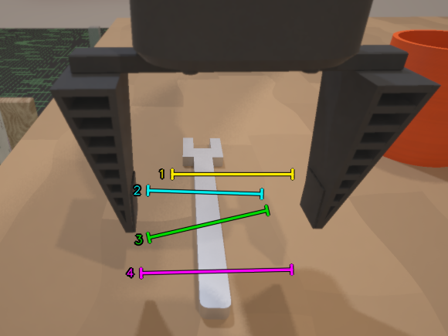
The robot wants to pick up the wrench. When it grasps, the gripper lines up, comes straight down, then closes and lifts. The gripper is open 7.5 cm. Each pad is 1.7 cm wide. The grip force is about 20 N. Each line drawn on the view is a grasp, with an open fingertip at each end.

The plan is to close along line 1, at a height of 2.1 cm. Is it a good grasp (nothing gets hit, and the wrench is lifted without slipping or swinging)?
No.
